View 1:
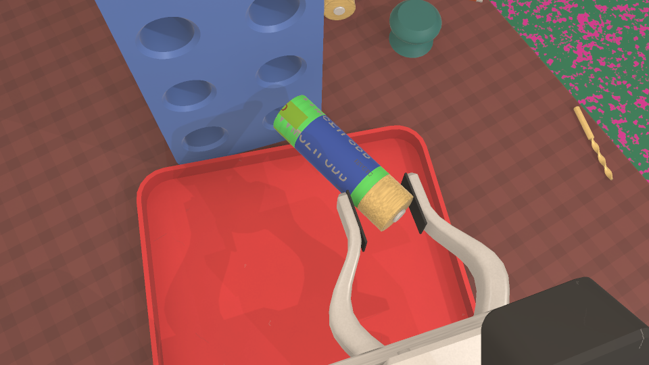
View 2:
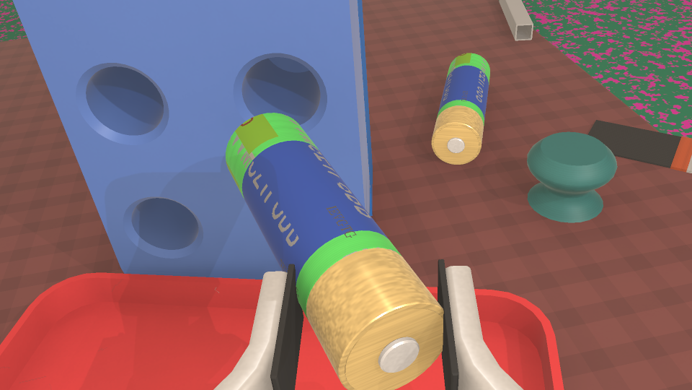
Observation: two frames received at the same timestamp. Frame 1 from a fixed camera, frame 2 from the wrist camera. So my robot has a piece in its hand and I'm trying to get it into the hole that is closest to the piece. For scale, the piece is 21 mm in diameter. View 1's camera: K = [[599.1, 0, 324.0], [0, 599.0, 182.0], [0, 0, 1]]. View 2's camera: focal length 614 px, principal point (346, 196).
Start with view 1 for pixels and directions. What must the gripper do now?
Swing the piece's rear end 26 deg left and 5 deg toward the camera, pivoting on its tip. Shift the piece 2.4 mm right and 4.4 mm toward the camera. Then guide it straight in.
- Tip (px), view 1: (289, 111)
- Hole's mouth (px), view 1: (281, 72)
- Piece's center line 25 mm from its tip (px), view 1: (326, 147)
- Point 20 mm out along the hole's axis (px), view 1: (293, 107)
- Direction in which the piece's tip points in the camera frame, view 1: [-0.70, -0.67, 0.24]
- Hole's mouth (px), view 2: (280, 97)
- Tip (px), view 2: (266, 150)
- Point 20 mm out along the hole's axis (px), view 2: (269, 135)
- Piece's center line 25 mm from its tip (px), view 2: (301, 204)
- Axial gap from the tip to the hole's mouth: 19.0 mm
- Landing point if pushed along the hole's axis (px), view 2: (276, 113)
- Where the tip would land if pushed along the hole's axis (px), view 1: (278, 78)
